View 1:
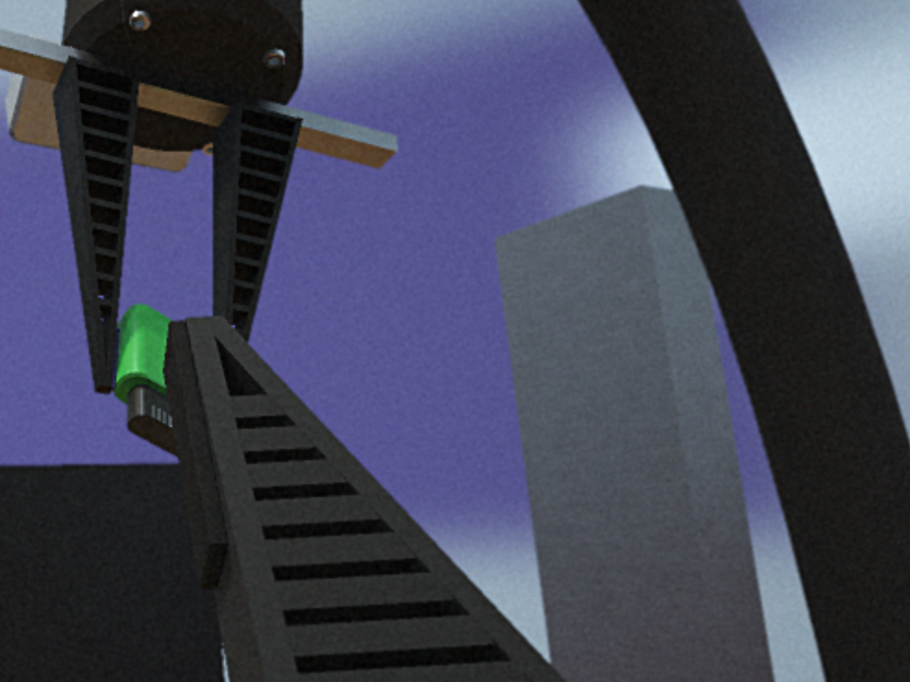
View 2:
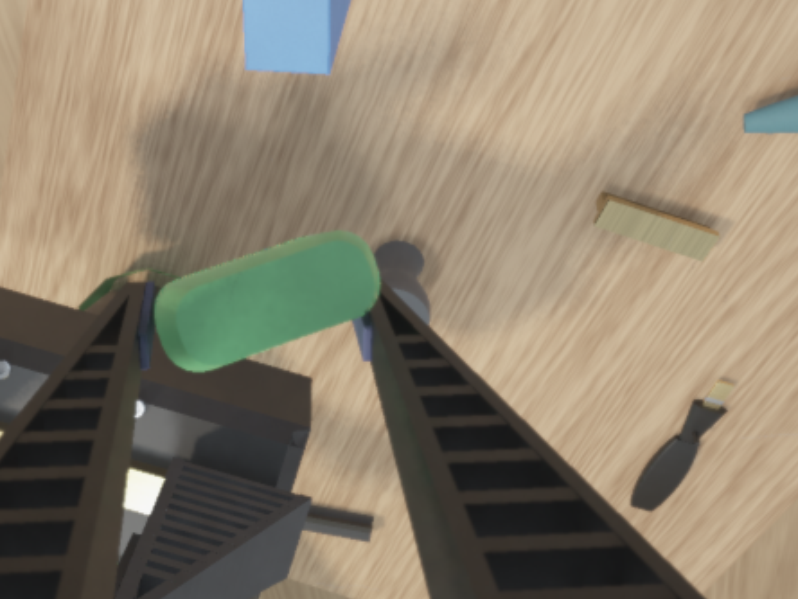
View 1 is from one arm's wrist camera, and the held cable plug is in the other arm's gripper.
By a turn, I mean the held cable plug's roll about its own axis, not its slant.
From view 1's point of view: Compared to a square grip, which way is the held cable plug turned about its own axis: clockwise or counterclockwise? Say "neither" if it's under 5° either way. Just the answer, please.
clockwise
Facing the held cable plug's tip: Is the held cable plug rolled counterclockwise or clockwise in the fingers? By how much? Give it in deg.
clockwise, 17°
